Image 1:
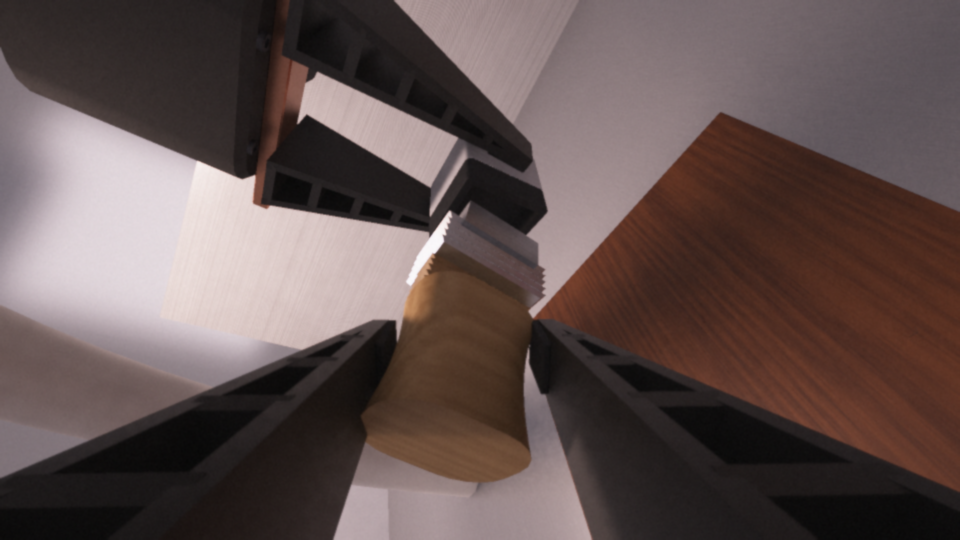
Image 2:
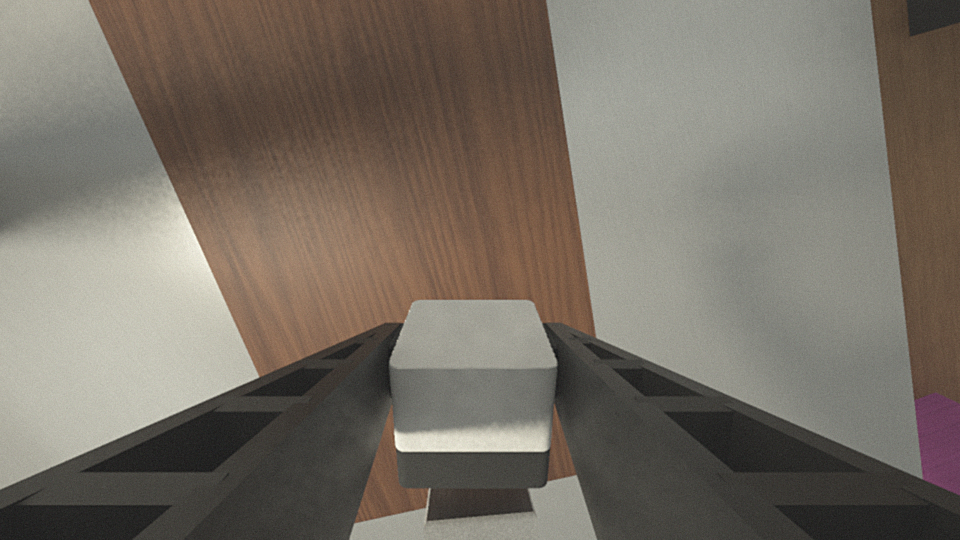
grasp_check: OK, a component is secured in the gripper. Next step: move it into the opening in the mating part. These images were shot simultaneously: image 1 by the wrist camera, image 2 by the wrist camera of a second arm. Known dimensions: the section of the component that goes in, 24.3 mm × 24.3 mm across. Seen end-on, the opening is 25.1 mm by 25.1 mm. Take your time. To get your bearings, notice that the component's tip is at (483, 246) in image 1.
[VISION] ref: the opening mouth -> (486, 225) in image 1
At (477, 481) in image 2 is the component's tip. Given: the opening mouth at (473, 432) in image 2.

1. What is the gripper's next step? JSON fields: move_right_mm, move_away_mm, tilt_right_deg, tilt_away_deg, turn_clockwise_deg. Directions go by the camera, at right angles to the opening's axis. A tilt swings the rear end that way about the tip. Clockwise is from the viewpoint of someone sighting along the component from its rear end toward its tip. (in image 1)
{"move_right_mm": 1.8, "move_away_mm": 2.6, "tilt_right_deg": 10, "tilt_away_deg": 12, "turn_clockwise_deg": -2}

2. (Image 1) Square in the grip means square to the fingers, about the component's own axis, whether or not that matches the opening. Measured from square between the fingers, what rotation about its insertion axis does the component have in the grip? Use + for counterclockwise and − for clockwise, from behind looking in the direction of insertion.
-31°

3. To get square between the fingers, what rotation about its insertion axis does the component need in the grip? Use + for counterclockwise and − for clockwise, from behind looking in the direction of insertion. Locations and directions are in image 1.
31°

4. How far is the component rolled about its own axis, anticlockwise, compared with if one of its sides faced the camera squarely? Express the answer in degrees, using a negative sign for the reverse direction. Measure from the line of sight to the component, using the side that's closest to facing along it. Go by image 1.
-24

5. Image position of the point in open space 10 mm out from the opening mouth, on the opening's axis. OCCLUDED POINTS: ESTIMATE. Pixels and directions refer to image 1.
(489, 246)

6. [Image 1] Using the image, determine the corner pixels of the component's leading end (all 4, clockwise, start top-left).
(472, 201), (535, 241), (493, 284), (434, 251)

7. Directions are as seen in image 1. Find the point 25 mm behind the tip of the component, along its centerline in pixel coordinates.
(471, 302)

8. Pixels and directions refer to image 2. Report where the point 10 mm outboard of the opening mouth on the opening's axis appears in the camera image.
(473, 465)

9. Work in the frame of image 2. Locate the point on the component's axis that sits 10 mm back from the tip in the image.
(480, 520)

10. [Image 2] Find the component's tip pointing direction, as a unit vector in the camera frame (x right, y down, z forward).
[-0.07, -1.00, -0.06]

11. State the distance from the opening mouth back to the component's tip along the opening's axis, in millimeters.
12.1

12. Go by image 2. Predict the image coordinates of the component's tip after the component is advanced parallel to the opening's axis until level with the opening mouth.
(477, 442)

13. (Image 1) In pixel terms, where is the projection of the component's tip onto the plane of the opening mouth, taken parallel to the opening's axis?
(481, 220)
